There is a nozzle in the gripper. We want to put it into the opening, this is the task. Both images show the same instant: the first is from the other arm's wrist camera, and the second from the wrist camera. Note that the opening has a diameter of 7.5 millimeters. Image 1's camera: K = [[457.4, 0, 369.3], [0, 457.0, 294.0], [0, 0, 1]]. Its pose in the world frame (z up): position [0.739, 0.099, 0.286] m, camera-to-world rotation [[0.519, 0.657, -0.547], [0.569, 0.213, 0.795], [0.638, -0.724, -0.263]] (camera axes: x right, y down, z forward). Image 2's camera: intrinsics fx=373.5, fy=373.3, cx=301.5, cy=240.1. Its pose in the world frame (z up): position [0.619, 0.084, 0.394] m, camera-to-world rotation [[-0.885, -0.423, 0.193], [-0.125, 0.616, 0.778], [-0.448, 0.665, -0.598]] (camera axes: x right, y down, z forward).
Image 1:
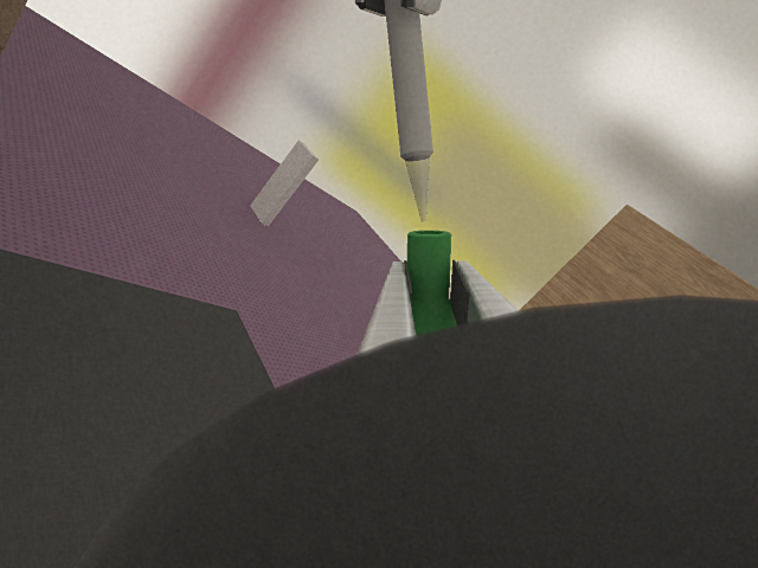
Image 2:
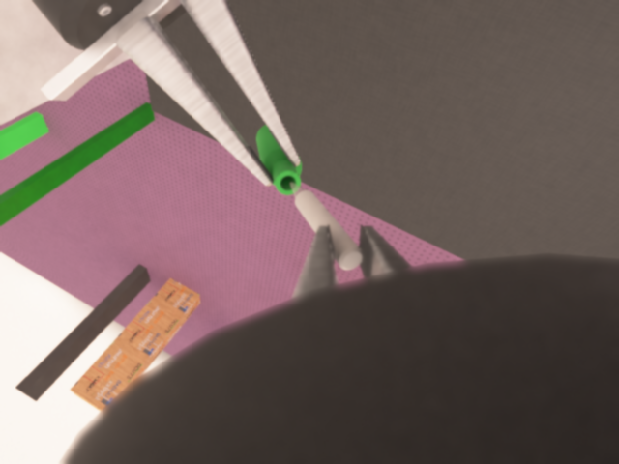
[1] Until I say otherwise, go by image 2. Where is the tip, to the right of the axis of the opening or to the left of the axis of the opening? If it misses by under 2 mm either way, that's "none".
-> none
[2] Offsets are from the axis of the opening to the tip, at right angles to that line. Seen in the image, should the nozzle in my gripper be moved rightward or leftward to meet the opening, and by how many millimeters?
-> Leftward, 1.5 mm
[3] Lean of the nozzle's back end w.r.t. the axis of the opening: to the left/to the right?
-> right
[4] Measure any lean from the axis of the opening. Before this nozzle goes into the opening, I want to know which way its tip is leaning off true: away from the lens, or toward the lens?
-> Toward the lens
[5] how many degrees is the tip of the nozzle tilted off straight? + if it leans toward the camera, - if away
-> +8°
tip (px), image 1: (423, 221)
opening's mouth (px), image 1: (429, 232)
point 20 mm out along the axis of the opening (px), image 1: (431, 155)
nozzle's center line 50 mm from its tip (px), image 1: (403, 28)
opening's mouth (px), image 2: (288, 183)
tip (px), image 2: (291, 183)
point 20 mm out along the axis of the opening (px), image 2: (294, 199)
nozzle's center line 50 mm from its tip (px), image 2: (336, 240)
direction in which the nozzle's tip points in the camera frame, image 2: [-0.33, -0.52, 0.79]
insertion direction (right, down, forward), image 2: [-0.15, -0.46, 0.88]
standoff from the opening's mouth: 3.0 mm
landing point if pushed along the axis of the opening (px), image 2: (290, 181)
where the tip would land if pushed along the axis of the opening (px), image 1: (423, 232)
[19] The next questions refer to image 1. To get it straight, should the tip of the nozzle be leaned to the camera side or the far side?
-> Lean it 10° to the far side.
